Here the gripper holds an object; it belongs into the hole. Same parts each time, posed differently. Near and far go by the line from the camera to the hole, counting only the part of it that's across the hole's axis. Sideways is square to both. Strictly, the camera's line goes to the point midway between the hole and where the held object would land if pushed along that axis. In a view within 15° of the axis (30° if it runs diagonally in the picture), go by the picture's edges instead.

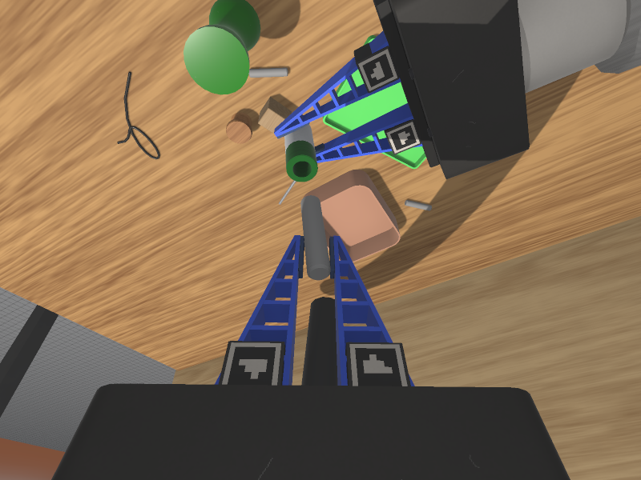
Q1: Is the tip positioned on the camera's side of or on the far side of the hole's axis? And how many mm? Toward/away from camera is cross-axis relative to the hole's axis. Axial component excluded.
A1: Far side, 2.8 mm
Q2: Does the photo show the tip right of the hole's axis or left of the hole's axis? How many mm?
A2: Right, 2.2 mm
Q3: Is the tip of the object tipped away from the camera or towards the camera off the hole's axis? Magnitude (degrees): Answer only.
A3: 0.0 degrees
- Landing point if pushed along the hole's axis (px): (306, 173)
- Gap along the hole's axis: 25.5 mm

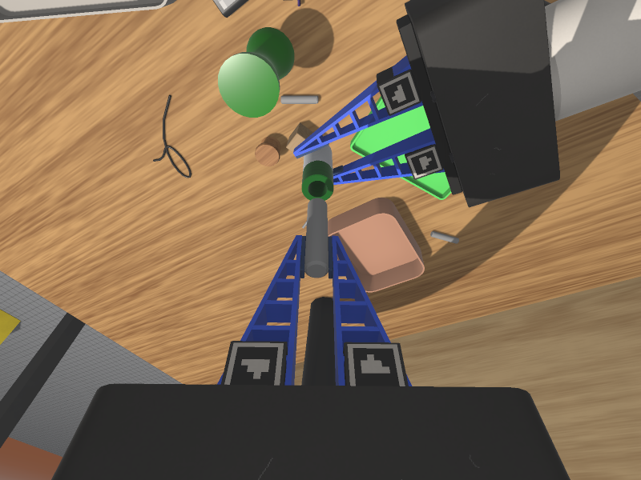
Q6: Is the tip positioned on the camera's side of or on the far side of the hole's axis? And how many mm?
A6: 0.0 mm
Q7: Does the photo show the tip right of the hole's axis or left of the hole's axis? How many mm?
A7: 0.0 mm
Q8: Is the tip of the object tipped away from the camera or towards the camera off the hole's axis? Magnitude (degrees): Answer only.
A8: 0.0 degrees
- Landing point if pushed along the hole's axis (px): (317, 189)
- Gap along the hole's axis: 15.1 mm

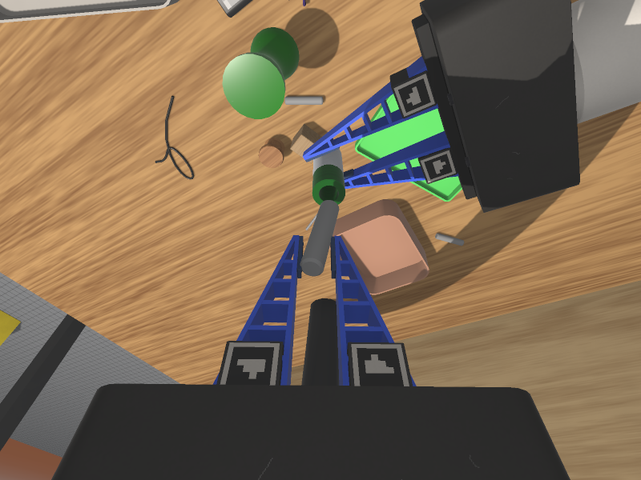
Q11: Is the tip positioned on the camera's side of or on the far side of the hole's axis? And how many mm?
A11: Far side, 2.1 mm
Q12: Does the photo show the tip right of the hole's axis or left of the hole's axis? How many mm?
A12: Right, 0.3 mm
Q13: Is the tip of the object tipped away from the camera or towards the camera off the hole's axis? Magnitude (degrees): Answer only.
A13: Away, 3.0 degrees
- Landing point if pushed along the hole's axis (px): (329, 197)
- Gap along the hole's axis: 9.1 mm

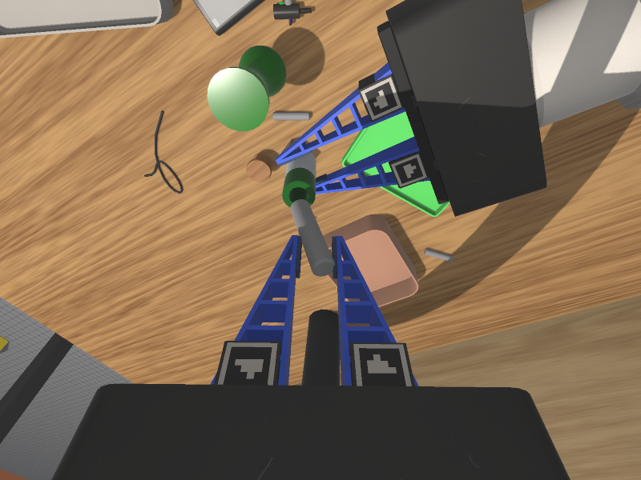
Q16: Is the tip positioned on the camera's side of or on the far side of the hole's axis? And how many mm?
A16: Far side, 1.0 mm
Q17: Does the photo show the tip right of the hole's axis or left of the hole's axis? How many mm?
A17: Right, 0.9 mm
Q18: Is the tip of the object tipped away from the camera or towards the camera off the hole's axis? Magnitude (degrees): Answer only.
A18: Towards, 0.5 degrees
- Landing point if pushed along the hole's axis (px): (300, 198)
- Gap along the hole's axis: 8.5 mm

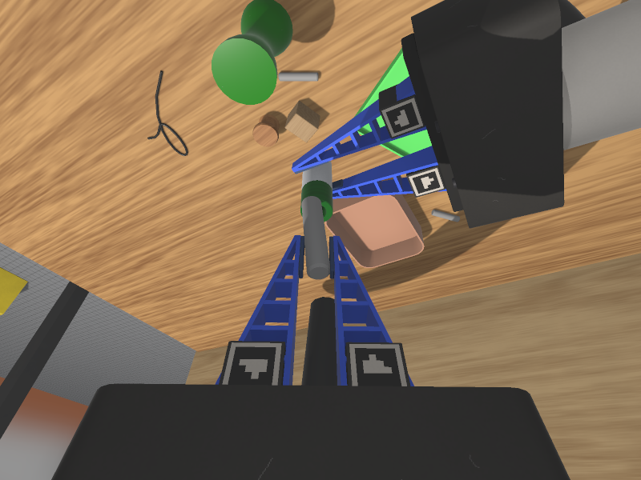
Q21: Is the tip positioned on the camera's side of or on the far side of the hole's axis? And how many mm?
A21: Camera's side, 9.7 mm
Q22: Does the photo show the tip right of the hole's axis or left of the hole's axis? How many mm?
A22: Left, 2.9 mm
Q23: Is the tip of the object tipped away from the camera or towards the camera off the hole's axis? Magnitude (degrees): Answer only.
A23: Away, 4.0 degrees
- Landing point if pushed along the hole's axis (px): (311, 197)
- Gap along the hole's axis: 4.0 mm

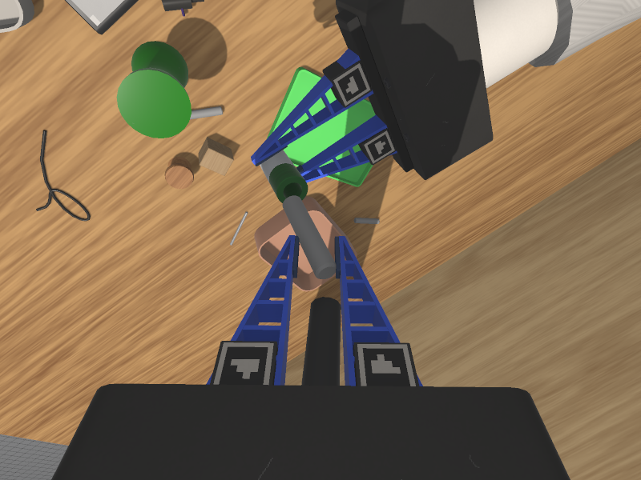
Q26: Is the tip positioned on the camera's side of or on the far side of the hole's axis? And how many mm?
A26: Camera's side, 3.6 mm
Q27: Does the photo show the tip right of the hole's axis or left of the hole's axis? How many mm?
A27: Left, 3.4 mm
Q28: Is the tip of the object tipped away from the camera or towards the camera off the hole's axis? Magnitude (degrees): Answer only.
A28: Towards, 7.2 degrees
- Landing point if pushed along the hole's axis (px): (284, 189)
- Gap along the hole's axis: 12.8 mm

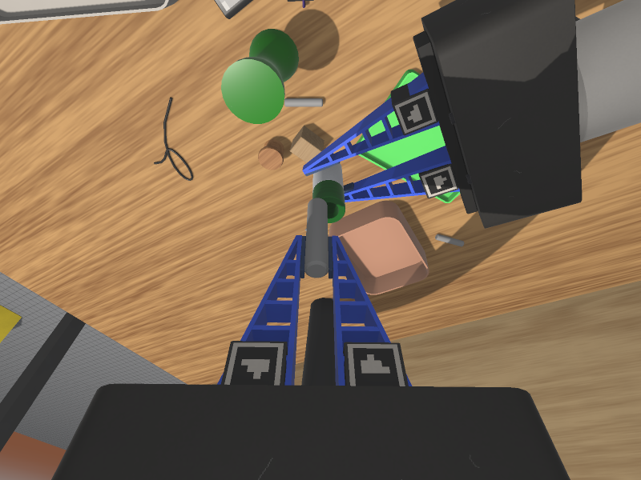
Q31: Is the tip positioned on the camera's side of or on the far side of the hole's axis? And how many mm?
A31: Camera's side, 5.1 mm
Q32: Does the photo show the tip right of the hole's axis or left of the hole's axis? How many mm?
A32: Left, 5.7 mm
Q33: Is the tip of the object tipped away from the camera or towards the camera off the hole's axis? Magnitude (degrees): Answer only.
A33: Away, 1.1 degrees
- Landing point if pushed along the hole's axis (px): (317, 202)
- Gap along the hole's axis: 2.1 mm

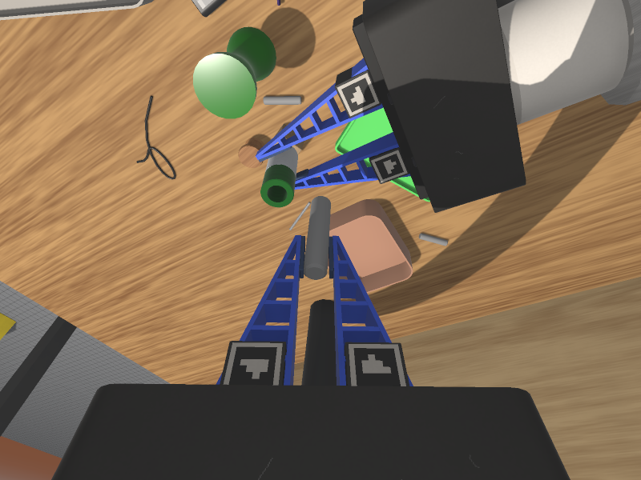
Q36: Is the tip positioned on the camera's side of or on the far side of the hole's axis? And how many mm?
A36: Camera's side, 2.7 mm
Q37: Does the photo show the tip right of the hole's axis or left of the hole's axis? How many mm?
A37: Right, 22.4 mm
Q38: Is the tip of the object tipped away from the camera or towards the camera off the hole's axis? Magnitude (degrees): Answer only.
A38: Towards, 3.8 degrees
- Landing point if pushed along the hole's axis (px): (321, 193)
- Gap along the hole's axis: 8.1 mm
